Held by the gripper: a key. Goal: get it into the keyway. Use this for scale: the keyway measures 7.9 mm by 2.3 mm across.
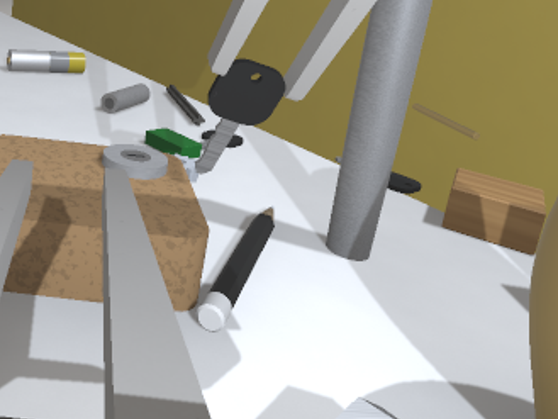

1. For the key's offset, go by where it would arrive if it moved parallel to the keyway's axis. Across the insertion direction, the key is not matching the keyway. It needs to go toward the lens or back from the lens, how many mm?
Back from the lens, 32 mm.
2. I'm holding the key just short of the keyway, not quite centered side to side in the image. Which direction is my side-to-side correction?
Leftward.
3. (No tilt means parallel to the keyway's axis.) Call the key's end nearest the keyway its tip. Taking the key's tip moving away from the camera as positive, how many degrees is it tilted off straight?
14°
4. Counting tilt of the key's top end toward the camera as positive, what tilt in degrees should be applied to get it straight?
-14°
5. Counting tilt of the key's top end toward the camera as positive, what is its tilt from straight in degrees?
14°
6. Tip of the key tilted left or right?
Left
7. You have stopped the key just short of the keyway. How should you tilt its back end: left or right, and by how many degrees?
Left, 17°
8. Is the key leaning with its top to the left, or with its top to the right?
Top to the right
